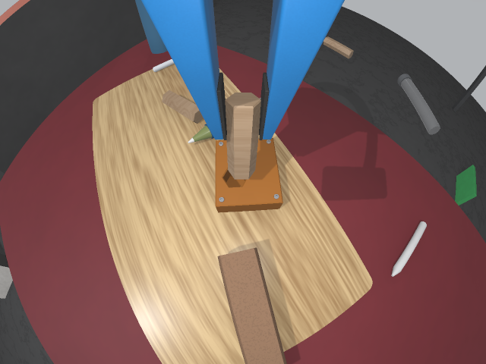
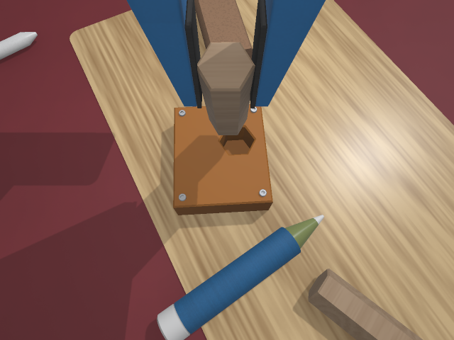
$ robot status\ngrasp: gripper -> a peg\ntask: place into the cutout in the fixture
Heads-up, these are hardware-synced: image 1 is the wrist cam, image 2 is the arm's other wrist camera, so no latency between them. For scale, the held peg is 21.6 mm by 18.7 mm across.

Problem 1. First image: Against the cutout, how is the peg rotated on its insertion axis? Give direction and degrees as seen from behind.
Clockwise 3°
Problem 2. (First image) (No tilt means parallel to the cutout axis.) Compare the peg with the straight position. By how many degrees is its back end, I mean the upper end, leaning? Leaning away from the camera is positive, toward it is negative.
+14°
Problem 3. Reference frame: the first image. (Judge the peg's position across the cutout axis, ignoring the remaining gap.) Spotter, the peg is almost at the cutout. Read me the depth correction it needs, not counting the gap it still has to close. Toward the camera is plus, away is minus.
-4 mm
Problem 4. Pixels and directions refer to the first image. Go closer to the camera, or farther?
Farther.
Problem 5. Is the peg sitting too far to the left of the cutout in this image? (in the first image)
No
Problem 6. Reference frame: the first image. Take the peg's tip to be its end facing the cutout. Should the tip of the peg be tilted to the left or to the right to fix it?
The tip should be tilted to the right.
